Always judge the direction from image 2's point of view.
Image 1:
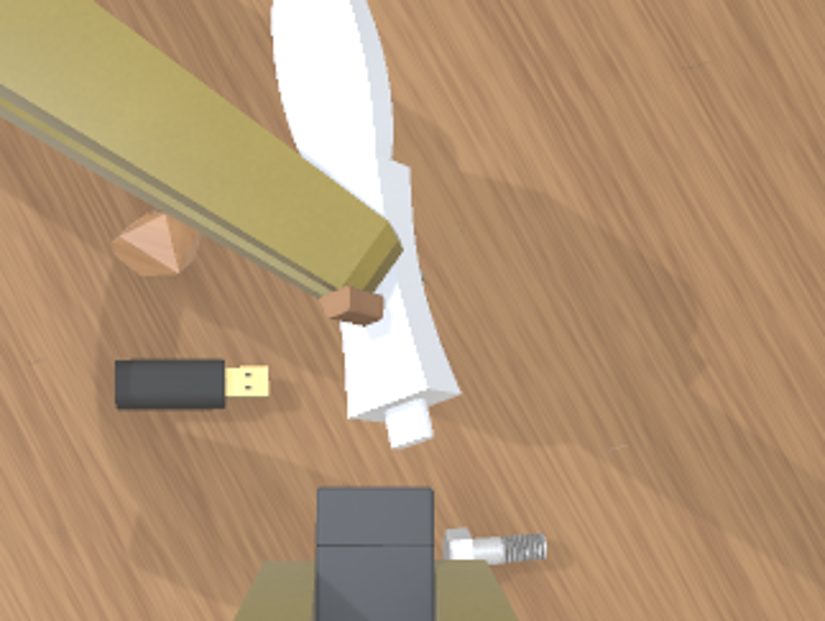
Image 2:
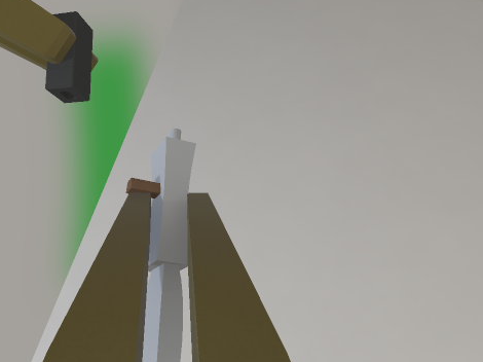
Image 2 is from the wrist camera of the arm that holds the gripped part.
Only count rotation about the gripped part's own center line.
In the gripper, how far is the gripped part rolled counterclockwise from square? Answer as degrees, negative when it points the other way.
-20
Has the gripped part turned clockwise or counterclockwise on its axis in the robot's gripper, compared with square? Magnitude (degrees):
20° clockwise
